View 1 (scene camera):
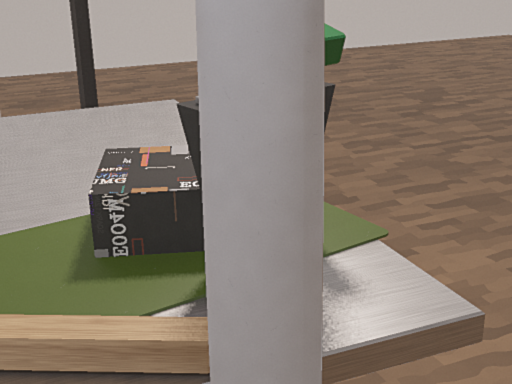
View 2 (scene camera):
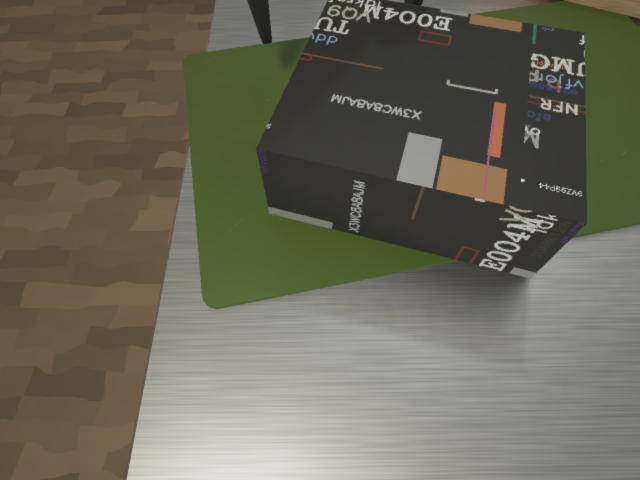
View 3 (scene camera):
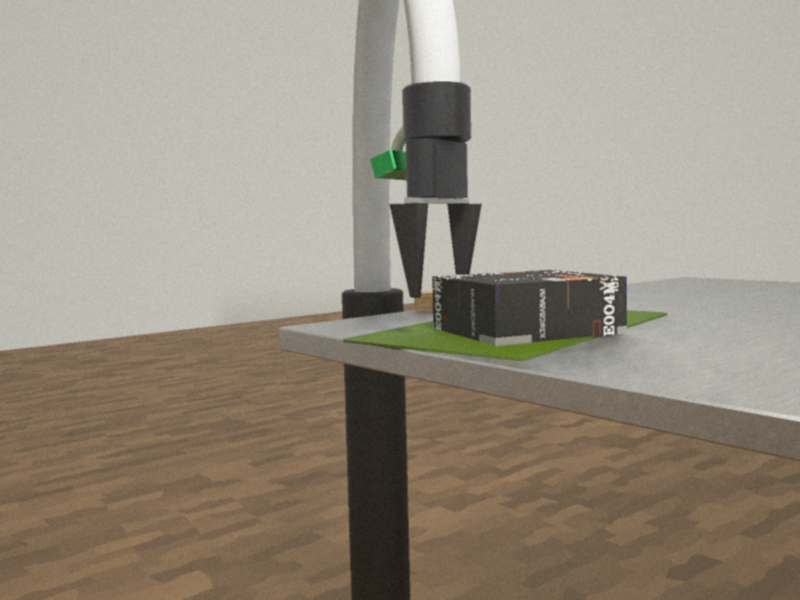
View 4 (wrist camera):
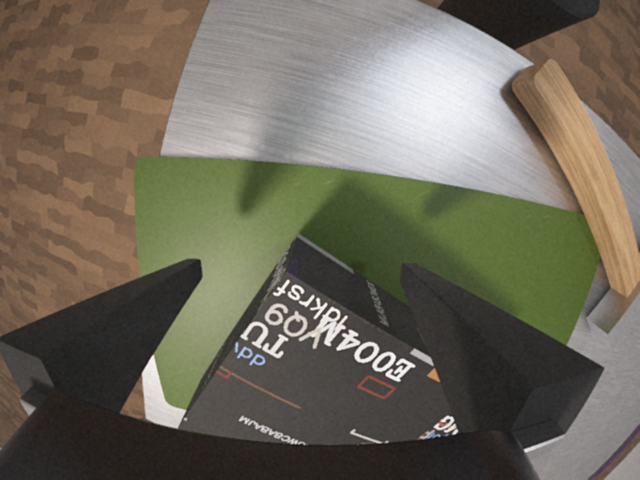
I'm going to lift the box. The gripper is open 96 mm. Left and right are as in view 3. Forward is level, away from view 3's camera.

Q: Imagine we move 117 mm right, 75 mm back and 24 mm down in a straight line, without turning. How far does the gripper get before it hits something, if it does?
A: About 21 mm
